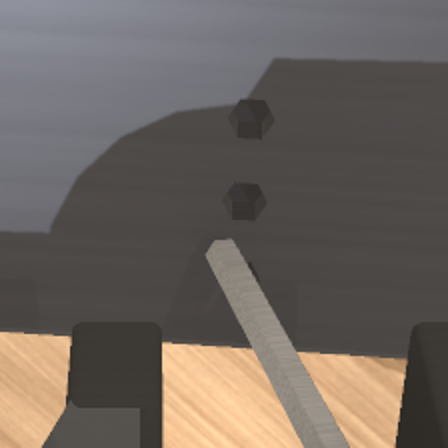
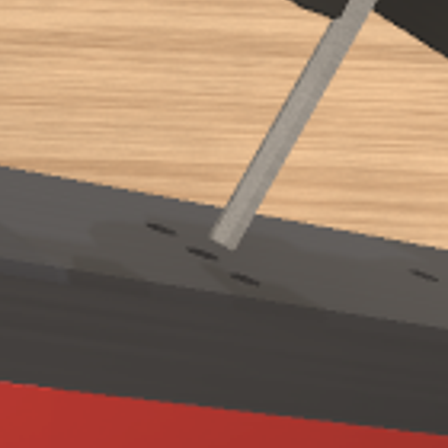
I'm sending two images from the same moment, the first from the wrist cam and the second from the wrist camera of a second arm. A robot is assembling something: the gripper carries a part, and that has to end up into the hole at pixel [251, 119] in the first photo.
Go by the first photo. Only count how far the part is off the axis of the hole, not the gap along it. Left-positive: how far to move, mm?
-2.0 mm
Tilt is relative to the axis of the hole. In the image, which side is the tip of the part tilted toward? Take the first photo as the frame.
Left
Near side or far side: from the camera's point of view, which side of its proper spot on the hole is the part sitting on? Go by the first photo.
Far side
